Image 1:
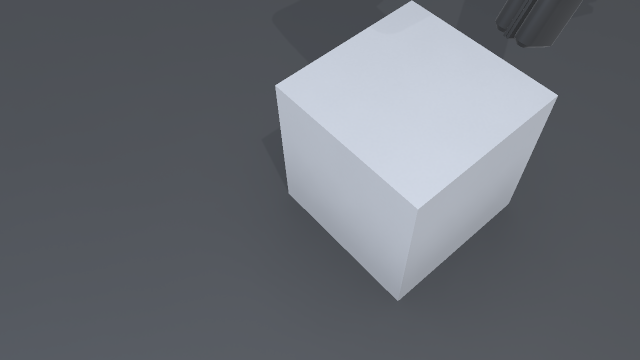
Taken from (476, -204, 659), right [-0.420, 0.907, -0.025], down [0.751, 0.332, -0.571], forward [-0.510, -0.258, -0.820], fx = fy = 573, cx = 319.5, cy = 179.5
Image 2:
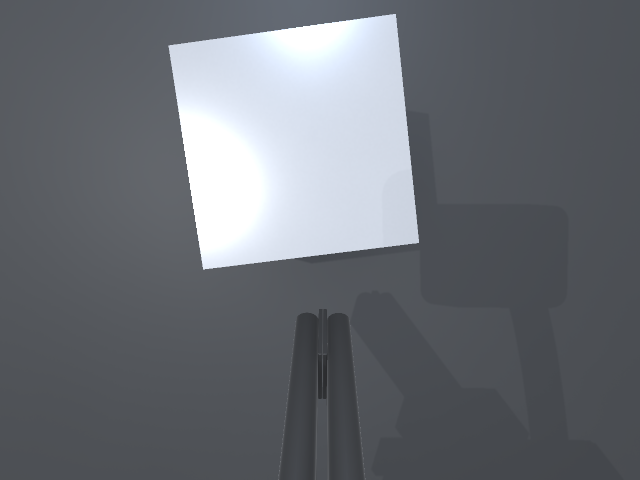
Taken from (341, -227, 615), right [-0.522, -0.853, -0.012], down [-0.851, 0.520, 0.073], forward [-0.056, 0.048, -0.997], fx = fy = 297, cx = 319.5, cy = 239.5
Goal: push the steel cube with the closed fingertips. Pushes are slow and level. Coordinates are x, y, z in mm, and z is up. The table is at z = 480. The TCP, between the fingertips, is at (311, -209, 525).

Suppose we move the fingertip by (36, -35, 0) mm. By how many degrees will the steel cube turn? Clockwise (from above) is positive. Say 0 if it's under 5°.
-27

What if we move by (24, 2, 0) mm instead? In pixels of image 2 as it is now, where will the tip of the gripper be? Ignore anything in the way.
(275, 270)

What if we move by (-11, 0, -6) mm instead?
(340, 351)

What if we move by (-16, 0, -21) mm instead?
(344, 346)

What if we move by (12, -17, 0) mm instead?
(351, 270)

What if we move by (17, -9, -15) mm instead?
(318, 262)

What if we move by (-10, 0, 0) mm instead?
(339, 358)

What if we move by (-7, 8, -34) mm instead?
(316, 324)
